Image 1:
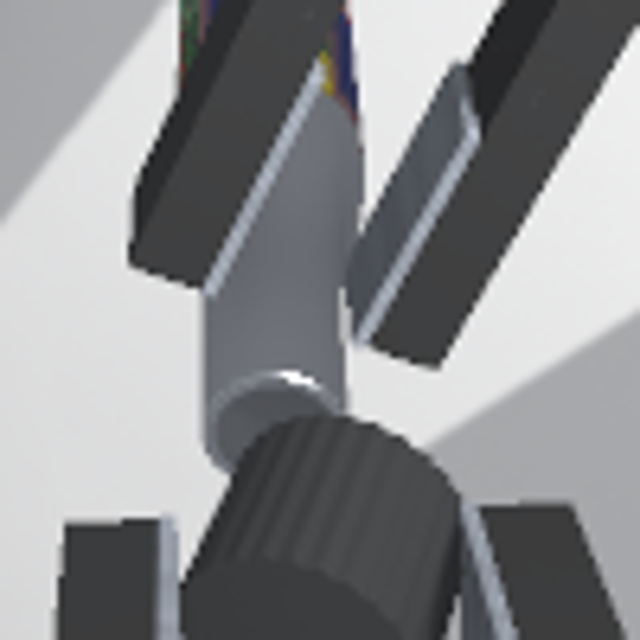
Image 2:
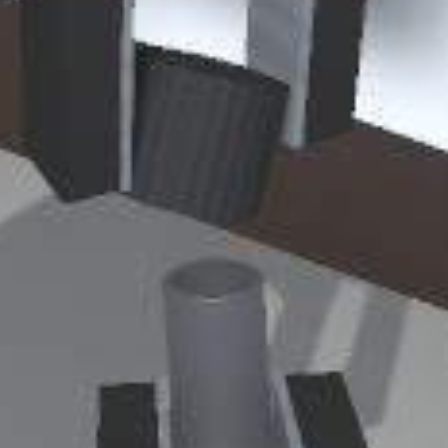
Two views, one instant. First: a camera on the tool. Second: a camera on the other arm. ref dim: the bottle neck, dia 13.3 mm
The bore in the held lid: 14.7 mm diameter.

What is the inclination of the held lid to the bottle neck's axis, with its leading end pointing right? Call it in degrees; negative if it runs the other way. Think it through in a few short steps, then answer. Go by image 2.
Leading end at (178,195)
10 mm back along its center line: (197,118)
If it were straight, that would be at (174,118)
The difference has a component of 23.5 px right
At about 8.13 px/mm, that's 23.5 / 8.13 = 2.9 mm
Its tail end leans asin(2.9 / 10) = 17° that way, so its leading end points left
=> -17
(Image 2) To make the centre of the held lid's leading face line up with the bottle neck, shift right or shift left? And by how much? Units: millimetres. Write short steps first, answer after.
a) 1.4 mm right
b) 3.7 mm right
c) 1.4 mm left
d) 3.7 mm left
Leading end at (178,195), bottle neck at (213,277)
Gap along the axis ≈ 13.7 mm
Pushed straight on, it lands at (184,298)
Its miss has a component of 29.2 px left
Scale that way ≈ 7.8 px/mm
Offset = 29.2 / 7.8 = 3.7 mm
=> b
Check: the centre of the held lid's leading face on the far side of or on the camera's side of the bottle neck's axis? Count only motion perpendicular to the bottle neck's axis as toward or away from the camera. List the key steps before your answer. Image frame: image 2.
Image 2: leading end at (178,195), bottle neck at (213,277)
Image 1: leading end at (351,513), bottle neck at (275,434)
Let g be the gap along the axis, d the offset away from image 2's camera, and s the offset to the right in image 2
s ≈ -3.7 mm
In image 2 it looks 10.2 mm out along the axis: 0.92 g + 0.39 d = 10.2
In image 1 it looks 6.0 mm across the axis (right is positive): -0.44 d - 0.9 s = 6.0
Solving: g = 13.7 mm, d = -6.1 mm
=> Camera's side
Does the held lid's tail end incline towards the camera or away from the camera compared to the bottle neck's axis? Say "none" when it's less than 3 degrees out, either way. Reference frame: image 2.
Away
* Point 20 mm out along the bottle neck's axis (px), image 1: (279,607)
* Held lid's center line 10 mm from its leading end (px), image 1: (317,600)
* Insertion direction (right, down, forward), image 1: [0.05, -0.44, 0.89]
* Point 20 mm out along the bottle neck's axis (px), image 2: (204,131)
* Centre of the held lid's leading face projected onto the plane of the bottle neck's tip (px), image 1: (343,400)
